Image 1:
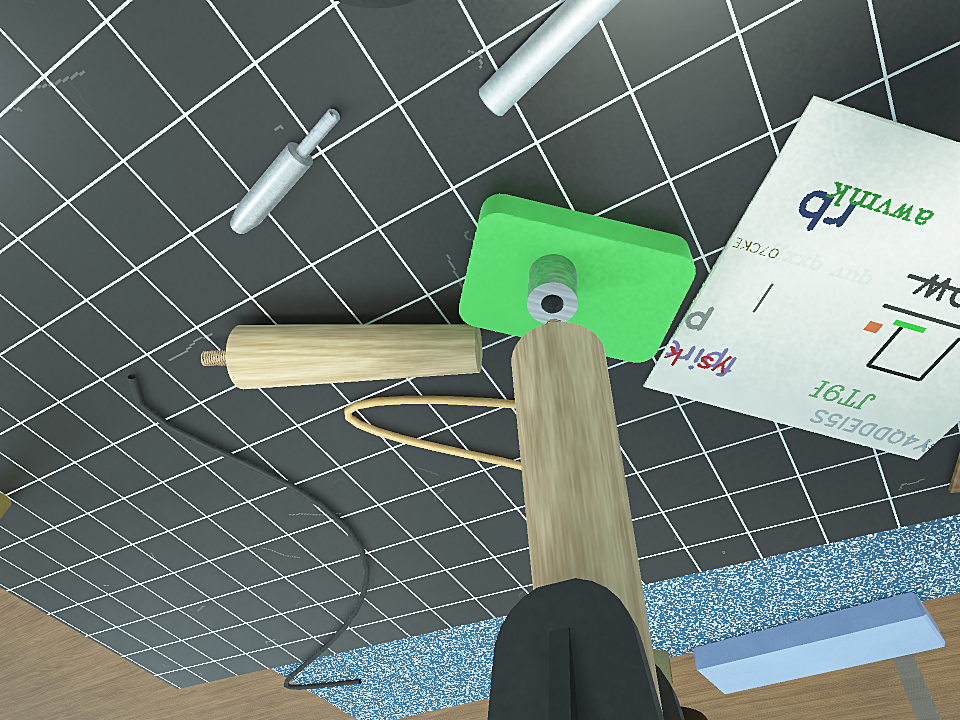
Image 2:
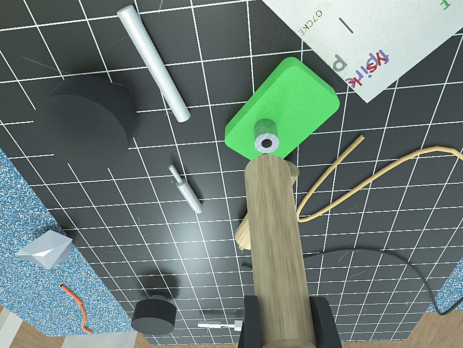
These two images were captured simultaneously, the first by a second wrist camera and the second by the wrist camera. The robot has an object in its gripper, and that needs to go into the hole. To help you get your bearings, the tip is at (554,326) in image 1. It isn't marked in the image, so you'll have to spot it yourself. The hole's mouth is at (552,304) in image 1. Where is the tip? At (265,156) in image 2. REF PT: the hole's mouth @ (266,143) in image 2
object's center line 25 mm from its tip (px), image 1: (561,384)
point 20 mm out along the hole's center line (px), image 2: (269,164)
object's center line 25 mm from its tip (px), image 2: (268,184)
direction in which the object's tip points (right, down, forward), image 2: [0.02, -0.61, 0.80]
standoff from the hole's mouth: 14.7 mm
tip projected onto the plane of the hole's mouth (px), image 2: (263,141)
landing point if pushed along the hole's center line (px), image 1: (554,297)
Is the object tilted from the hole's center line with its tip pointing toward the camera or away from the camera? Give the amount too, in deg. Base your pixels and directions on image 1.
2° away
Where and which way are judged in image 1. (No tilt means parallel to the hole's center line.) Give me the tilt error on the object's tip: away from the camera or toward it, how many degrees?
Away from the camera, 2°
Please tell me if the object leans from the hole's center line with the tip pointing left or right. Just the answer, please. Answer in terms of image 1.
left
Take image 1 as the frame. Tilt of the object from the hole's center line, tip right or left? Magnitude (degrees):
4° left
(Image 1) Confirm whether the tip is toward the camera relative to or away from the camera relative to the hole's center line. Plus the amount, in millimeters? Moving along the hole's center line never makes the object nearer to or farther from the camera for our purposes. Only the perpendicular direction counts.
2.3 mm toward
